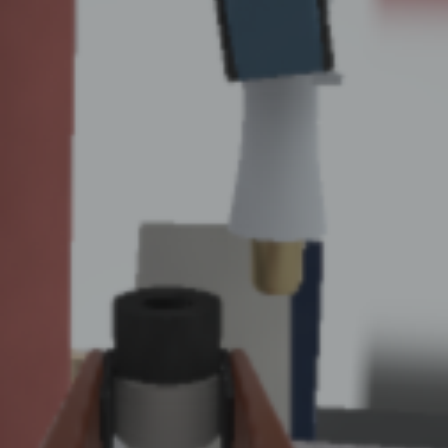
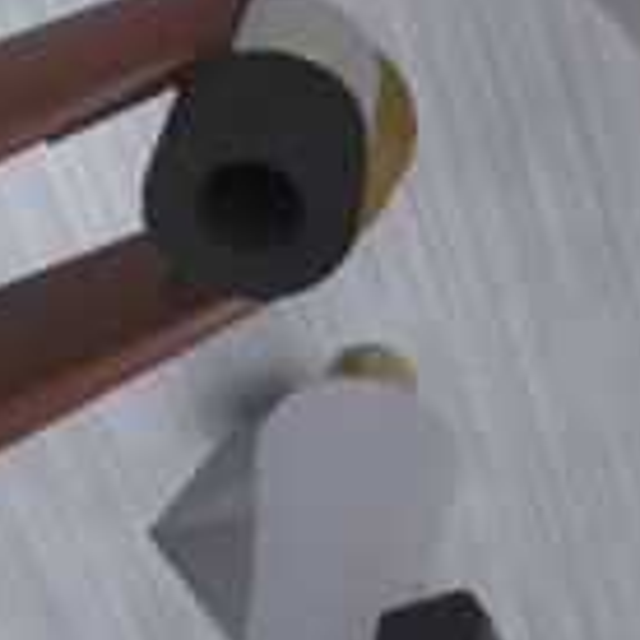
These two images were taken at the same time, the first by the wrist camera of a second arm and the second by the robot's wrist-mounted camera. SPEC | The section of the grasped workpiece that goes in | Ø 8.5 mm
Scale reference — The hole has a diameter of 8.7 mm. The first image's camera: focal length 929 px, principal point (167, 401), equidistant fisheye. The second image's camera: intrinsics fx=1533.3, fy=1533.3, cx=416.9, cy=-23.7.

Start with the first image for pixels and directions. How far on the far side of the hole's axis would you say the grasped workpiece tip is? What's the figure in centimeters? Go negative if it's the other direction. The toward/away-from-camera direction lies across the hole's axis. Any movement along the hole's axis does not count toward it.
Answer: 0.24

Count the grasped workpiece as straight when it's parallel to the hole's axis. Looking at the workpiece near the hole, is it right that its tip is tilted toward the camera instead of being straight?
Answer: No

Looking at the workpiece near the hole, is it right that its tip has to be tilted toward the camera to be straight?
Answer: Yes

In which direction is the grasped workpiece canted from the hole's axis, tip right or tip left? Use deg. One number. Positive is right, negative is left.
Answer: 0

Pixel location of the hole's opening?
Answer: (167, 301)

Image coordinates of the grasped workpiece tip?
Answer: (275, 289)

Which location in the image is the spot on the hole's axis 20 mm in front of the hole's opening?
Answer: (167, 178)

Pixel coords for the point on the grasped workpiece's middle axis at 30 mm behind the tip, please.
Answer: (280, 105)

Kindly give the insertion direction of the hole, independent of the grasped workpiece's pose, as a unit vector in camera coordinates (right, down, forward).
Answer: [0.00, 0.92, 0.38]

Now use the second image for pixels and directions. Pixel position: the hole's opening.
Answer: (250, 210)

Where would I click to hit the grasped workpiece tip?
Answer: (371, 375)

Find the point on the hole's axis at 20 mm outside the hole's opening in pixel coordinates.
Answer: (209, 371)

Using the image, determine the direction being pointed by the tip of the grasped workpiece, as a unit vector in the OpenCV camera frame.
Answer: [0.07, -0.42, 0.91]

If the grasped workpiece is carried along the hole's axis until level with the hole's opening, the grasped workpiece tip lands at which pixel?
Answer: (372, 362)

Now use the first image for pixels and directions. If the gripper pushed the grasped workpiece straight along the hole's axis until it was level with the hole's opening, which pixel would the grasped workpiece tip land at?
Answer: (275, 299)

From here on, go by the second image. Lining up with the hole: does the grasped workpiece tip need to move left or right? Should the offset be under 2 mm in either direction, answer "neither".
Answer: left

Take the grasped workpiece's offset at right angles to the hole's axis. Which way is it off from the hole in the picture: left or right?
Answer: Right
